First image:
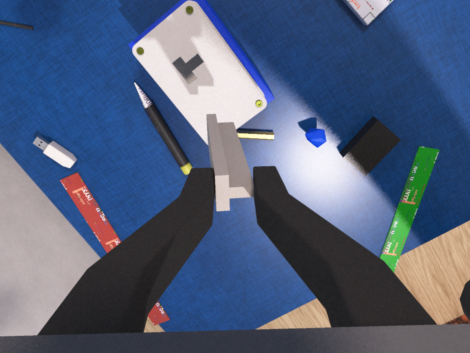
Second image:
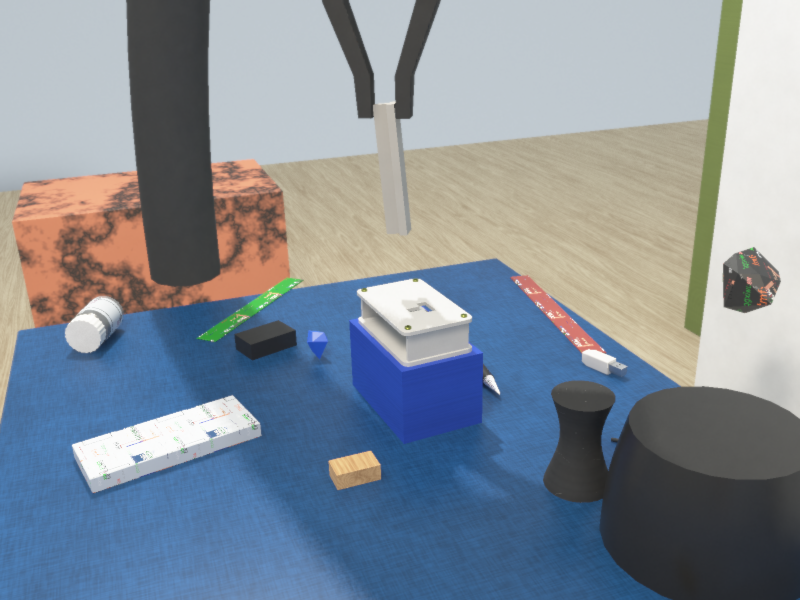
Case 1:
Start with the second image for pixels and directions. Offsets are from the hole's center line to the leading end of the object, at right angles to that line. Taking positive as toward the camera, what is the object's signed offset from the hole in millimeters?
-34 mm

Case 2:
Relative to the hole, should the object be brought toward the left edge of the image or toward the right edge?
It should be brought toward the right edge.

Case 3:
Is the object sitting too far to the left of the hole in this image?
Yes

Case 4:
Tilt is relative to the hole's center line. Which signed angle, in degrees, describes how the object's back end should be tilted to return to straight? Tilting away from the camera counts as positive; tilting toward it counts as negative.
-3°

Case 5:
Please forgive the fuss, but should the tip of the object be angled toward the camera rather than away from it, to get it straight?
No

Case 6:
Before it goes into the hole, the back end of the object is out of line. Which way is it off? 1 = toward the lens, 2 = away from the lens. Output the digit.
2

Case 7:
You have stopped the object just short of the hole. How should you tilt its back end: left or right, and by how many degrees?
Right, 4°
